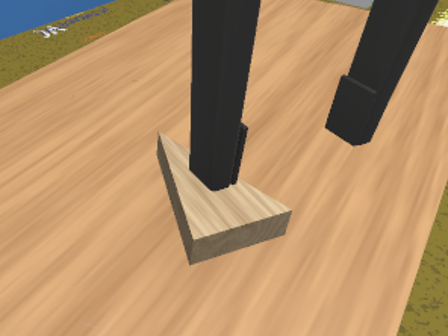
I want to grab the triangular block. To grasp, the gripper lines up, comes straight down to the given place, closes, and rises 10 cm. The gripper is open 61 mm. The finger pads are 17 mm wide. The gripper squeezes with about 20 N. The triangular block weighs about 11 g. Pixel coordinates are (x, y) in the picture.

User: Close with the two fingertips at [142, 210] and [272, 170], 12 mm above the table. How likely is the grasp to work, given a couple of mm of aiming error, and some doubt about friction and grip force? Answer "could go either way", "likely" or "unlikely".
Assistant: could go either way
